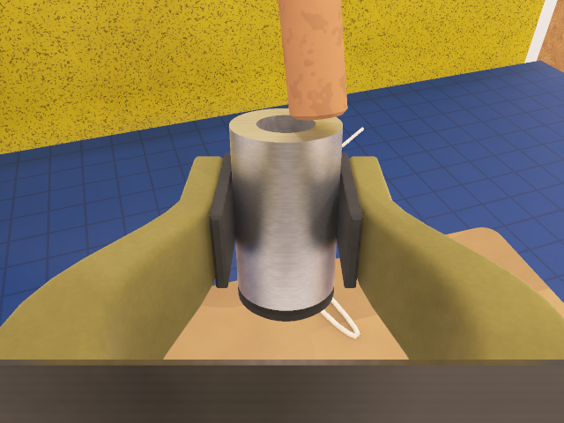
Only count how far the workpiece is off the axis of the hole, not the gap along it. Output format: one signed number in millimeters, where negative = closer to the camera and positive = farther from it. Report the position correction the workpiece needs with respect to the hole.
2.2
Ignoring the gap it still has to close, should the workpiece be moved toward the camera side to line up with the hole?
No
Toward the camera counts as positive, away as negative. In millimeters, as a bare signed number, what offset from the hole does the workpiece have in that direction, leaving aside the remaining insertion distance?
2.2
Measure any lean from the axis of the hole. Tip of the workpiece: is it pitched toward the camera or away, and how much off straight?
Toward, 7°
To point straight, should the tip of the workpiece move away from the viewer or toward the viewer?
away
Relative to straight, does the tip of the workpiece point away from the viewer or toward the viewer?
toward
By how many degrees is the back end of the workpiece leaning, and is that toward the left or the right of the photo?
6°, toward the left.
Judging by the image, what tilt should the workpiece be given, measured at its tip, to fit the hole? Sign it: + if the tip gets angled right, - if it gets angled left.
-6°
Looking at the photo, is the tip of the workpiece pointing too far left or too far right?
It's pointing too far right.
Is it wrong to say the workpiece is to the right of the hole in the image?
No
